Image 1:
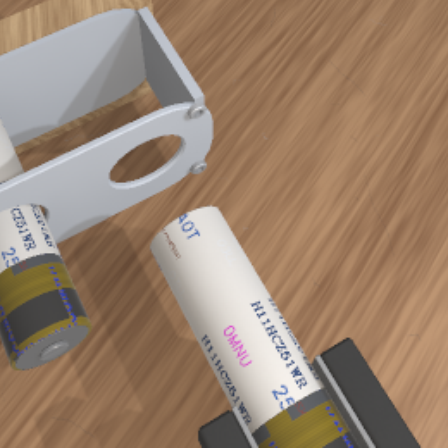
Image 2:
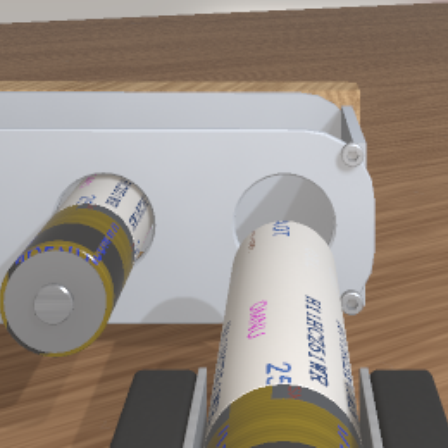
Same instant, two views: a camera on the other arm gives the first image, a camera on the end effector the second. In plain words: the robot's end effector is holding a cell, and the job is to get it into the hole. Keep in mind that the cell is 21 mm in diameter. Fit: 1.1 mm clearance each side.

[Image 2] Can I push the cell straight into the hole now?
Yes. It's lined up and straight, so slide it straight in.
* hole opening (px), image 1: (147, 162)
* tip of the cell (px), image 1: (184, 228)
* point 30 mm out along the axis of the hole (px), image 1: (198, 253)
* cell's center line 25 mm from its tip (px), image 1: (231, 313)
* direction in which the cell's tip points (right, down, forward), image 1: [-0.47, -0.71, 0.53]
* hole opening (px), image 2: (284, 225)
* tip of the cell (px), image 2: (283, 272)
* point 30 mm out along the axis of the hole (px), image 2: (283, 292)
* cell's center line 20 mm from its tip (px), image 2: (283, 329)
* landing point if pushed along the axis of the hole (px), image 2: (284, 225)
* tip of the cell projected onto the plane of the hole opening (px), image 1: (147, 162)
